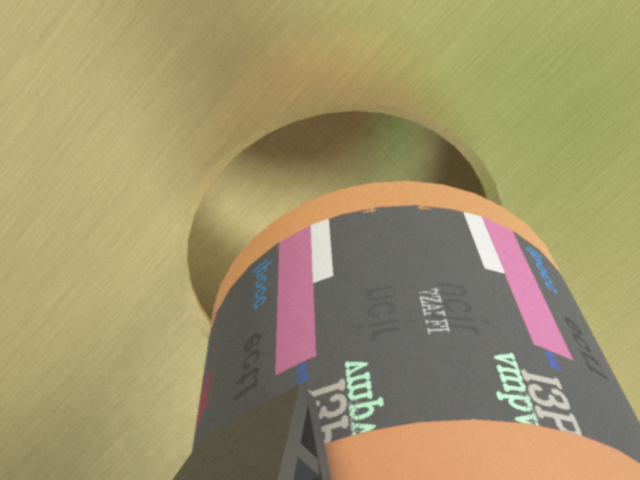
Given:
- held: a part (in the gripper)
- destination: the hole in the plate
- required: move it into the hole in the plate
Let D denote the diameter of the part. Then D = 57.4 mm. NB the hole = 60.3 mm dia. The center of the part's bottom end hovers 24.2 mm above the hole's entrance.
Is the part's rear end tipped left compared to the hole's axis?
Yes
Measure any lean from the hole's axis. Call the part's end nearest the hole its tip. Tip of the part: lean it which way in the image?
Left
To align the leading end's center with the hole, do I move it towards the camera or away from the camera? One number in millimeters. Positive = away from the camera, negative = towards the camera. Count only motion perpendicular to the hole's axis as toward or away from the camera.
1
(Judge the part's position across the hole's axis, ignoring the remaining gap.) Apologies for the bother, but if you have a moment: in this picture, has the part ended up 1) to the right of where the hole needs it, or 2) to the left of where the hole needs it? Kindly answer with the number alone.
1
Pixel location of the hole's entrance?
(344, 260)
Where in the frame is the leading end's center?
(387, 328)
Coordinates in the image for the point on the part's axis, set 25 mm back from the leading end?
(406, 446)
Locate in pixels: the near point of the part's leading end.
(342, 194)
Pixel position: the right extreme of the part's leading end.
(547, 287)
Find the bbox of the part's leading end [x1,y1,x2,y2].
[225, 187, 549, 440]
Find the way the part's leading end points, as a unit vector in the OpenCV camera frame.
[-0.03, -0.54, 0.84]
